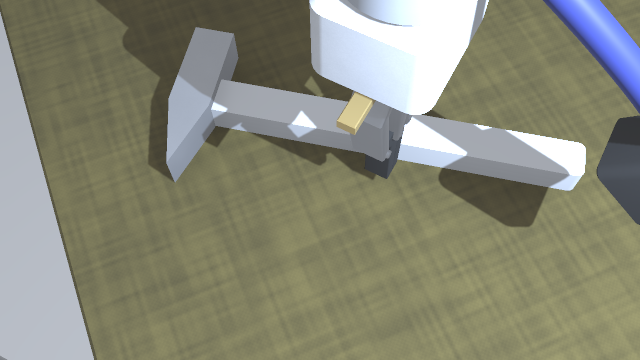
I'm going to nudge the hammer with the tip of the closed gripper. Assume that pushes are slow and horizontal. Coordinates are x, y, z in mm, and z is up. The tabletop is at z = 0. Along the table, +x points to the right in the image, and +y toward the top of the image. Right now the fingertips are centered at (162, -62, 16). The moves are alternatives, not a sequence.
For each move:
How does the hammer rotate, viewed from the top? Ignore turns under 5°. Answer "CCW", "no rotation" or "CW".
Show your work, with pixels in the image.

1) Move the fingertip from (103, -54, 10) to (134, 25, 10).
Center of mass: (224, 97)
Path: (284, 158) to (332, 55)
Looking along the push, its line passes 53 mm right of the center of mass.
Pushing on the right turns it counterclockwise.
Answer: CCW

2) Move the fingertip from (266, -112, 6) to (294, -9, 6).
Center of mass: (224, 97)
Path: (562, 248) to (580, 99)
Looking along the push, its line passes 222 mm right of the center of mass.
Pushing on the right turns it counterclockwise.
Answer: CCW

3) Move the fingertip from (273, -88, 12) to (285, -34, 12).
Center of mass: (224, 97)
Path: (571, 205) to (575, 128)
Looking along the push, its line passes 222 mm right of the center of mass.
Pushing on the right turns it counterclockwise.
Answer: CCW

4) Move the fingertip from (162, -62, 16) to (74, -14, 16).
Center of mass: (224, 97)
Path: (380, 165) to (239, 99)
Looking along the push, its line passes 2 mm right of the center of mass.
The fingertip meets that side 74° from head-on, so it slides along it, and the force ends up right of the center of mass.
That turns it counterclockwise.
Answer: CCW
